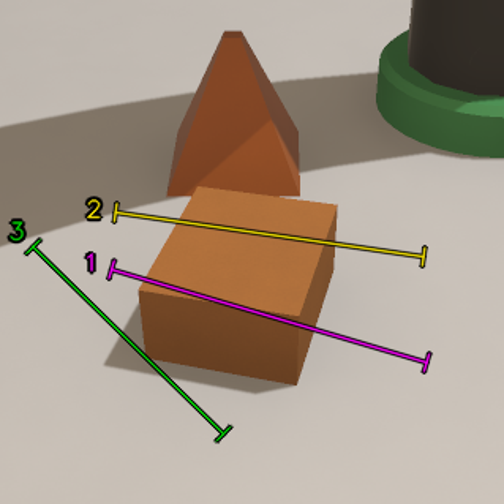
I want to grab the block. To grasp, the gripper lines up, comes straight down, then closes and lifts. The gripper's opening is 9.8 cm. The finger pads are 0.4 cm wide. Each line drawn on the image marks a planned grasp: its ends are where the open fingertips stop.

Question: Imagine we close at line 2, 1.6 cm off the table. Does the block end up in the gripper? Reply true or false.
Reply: true
